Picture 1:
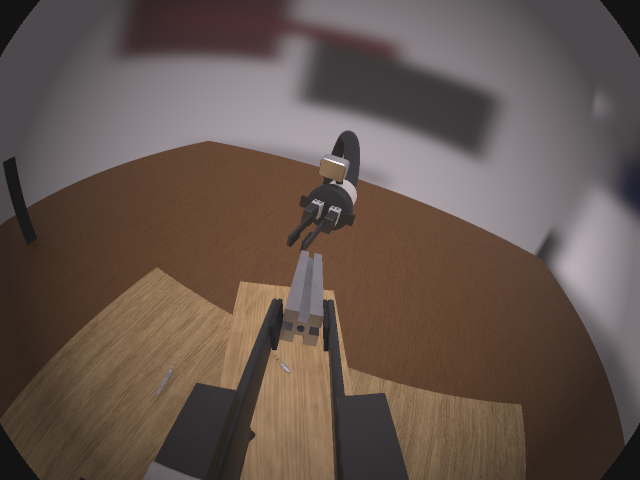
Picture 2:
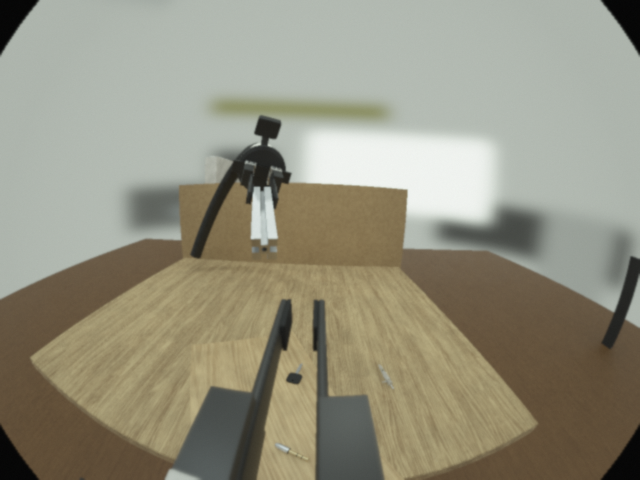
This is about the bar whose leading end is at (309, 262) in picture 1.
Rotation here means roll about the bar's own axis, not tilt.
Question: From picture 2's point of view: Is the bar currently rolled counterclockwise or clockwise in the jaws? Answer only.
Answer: Counterclockwise
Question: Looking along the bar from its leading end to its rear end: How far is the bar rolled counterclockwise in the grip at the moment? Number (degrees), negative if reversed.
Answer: +13
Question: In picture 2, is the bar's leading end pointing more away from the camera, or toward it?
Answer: Toward
